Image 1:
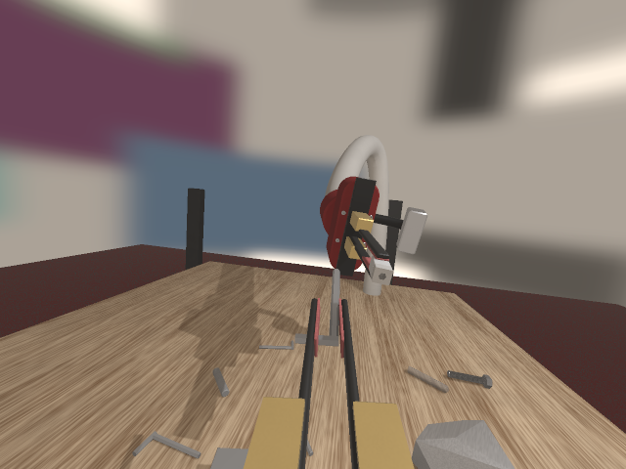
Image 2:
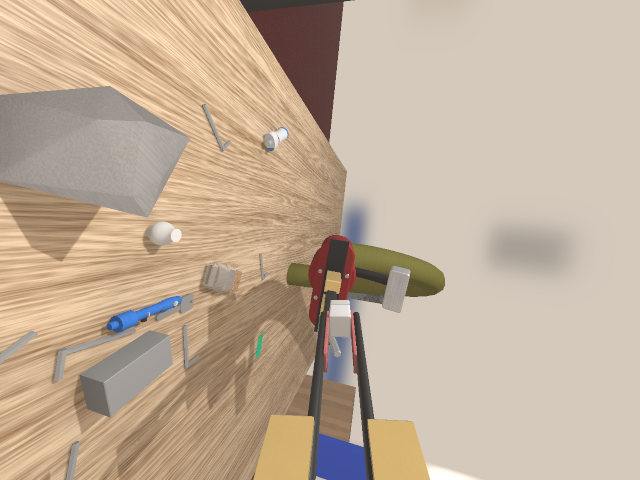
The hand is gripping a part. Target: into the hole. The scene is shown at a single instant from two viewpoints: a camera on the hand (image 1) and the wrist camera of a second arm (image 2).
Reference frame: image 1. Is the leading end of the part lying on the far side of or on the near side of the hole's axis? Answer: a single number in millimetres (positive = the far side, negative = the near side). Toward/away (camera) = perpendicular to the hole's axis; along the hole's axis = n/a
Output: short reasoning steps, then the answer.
Image 1: tip at (336, 271), hole at (382, 276)
Image 2: tip at (337, 354), hole at (339, 309)
Let g be the gap along the axis, d the offset away from image 1's camera, and s the offset to the right in image 1
s ≈ -31.4 mm
In image 1 it looks -12.0 mm out along the axis: 0.45 g + 0.88 d + 0.17 s = -12.0
In image 2 it looks -1.6 mm across the axis (right is positive): -0.94 d + 0.34 s = -1.6
Solving: g = 4.1 mm, d = -9.7 mm
=> -9.7
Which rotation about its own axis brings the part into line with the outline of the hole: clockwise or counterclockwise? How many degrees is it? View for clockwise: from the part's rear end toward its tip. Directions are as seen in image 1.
Can't tell exactly from this view: somewhere between 33° clockwise and 2° clockwise. I'd look again from closer, or from another side.
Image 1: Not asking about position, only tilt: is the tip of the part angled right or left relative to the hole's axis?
Right
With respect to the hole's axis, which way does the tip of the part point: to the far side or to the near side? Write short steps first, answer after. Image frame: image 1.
If it were straight, the part would be seen about 25° from end-on
It's seen about 39° from end-on
Its rear end leans 39 - 25 = 14° to the far side, so its tip points to the near side
=> Near side
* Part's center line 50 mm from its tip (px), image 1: (334, 330)
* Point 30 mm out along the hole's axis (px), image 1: (389, 298)
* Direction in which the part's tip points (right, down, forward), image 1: [0.11, -0.50, 0.86]
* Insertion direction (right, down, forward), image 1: [0.12, -0.28, 0.95]
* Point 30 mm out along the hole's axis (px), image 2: (339, 294)
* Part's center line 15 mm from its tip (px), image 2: (332, 341)
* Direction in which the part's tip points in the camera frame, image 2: [0.16, 0.16, -0.97]
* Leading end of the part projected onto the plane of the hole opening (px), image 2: (337, 357)
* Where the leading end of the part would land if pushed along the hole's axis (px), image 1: (336, 268)
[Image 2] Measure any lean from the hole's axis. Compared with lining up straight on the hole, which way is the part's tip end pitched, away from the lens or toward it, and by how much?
Away from the lens, 3°
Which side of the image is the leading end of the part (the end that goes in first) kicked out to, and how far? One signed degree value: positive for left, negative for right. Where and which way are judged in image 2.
-14°
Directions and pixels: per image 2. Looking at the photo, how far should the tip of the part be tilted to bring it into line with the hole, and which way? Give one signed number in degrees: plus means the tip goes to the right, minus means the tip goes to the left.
-14°
